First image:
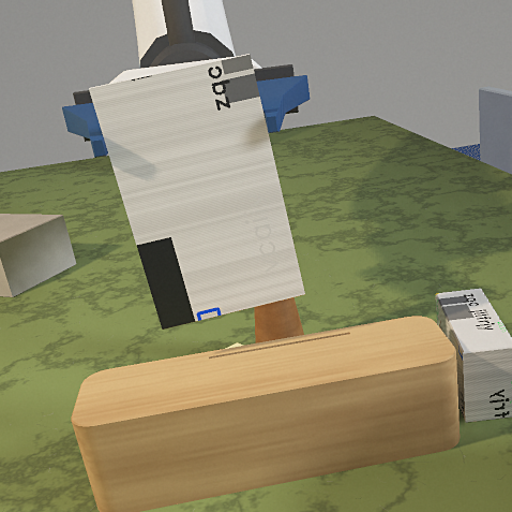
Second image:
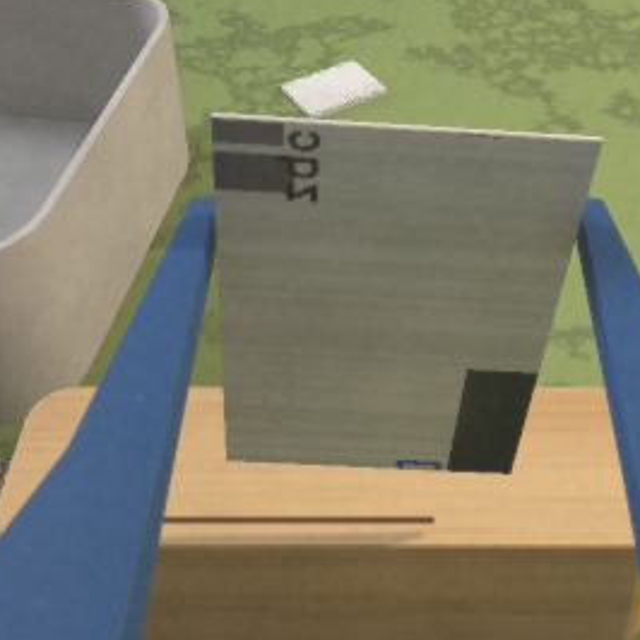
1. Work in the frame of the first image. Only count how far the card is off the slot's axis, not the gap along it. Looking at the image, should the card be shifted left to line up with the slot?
No
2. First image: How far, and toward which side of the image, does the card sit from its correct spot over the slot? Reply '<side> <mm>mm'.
left 14.8mm
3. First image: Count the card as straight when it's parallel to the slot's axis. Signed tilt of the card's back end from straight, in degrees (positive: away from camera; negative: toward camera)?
+5°
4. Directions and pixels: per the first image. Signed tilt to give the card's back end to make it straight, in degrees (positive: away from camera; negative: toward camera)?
-5°
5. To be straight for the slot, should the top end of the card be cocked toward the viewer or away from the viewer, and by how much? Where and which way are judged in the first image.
Toward the viewer, 5°
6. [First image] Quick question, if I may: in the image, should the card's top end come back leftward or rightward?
It should come back 5° rightward.
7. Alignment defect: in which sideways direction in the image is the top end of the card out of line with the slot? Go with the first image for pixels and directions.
Left
